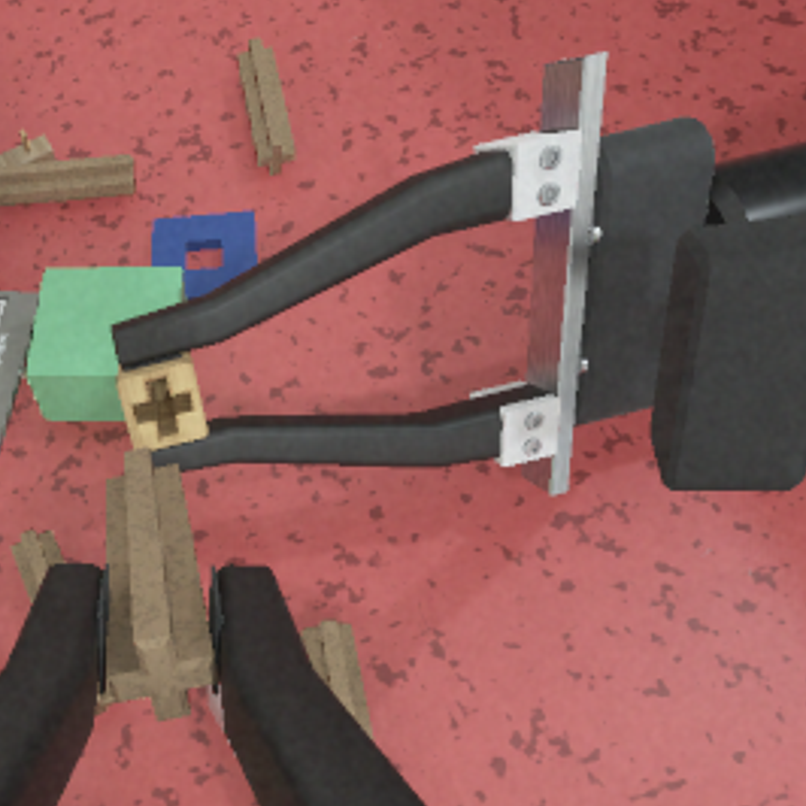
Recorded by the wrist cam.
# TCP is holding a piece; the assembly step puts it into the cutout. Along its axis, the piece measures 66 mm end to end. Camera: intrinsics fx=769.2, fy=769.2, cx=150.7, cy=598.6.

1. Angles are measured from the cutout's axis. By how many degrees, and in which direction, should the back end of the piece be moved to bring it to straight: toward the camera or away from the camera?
2.6°, toward the camera
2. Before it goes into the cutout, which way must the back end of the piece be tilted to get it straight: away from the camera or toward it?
The back end must be tilted 2.6° toward the camera.
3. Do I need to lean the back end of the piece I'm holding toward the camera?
Yes.
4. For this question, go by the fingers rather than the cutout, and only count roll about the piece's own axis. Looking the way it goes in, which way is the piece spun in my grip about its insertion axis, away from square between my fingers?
Counterclockwise
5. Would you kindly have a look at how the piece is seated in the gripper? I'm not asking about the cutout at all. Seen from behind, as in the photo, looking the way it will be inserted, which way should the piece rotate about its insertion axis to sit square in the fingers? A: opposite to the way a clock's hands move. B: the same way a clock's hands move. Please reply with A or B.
B
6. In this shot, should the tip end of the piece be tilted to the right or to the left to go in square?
It should be tilted to the right.
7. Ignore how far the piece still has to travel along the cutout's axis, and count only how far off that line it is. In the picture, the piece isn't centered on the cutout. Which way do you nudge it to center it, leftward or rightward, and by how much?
Rightward, 5 mm
